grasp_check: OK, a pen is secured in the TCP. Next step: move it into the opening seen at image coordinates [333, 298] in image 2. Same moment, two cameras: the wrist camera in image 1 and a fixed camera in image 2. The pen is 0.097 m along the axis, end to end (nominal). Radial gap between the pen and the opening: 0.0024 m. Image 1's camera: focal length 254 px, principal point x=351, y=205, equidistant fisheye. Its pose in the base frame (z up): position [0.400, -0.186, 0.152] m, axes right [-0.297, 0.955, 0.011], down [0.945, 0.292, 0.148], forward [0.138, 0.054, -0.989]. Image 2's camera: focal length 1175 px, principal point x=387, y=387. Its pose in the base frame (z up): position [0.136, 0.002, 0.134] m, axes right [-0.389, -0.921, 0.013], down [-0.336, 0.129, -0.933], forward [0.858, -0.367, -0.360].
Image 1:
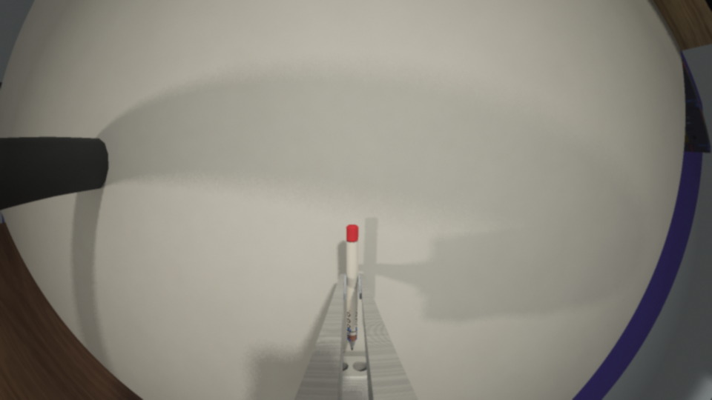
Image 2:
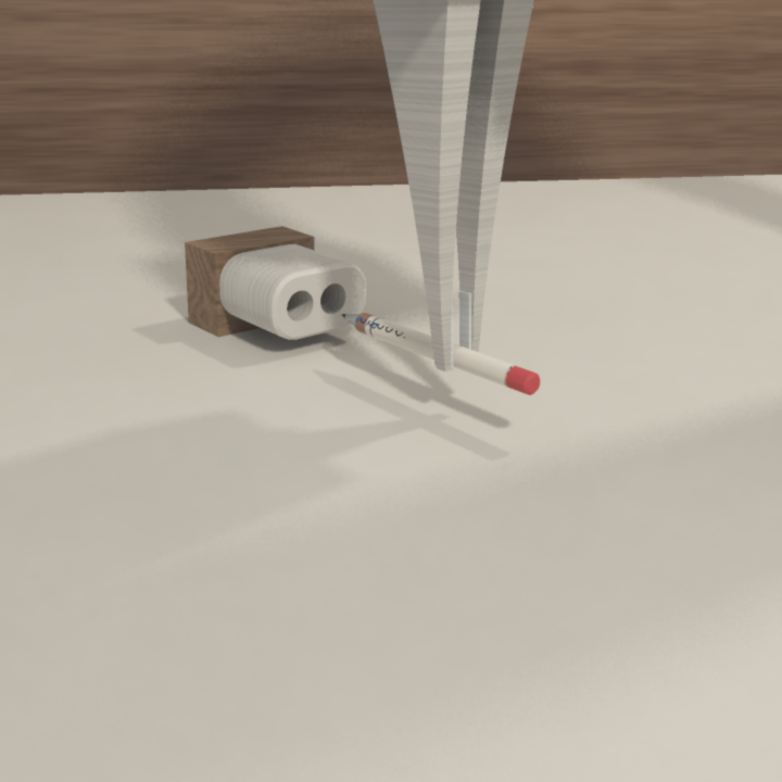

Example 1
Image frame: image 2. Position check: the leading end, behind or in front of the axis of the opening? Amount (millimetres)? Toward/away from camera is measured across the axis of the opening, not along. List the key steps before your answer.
Image 2: leading end at x=342, y=314, opening at x=333, y=298
Image 1: leading end at x=352, y=350, opening at x=340, y=365
Let g be the gap along the axis, d the offset away from image 2's camera, and s the offset downward in image 2
s ≈ 4.3 mm
In image 2 it looks 5.2 mm out along the axis: 0.64 g + 0.77 d - 0.01 s = 5.2
In image 1 it looks 8.7 mm across the axis (right is positive): -0.87 d + 0.49 s = 8.7
Solving: g = 17.3 mm, d = -7.6 mm
=> in front, 7.6 mm
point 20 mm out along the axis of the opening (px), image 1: x=340, y=347
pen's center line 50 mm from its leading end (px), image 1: x=352, y=294
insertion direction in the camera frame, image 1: [-0.01, 0.99, 0.15]
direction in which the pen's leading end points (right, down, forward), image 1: [0.00, 0.99, 0.16]
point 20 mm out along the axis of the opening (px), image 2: x=365, y=311
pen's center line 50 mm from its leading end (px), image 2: x=433, y=347
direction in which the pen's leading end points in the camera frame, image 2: [-0.64, -0.27, 0.72]
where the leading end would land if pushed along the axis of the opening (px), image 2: x=314, y=304
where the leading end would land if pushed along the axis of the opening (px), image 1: x=351, y=365
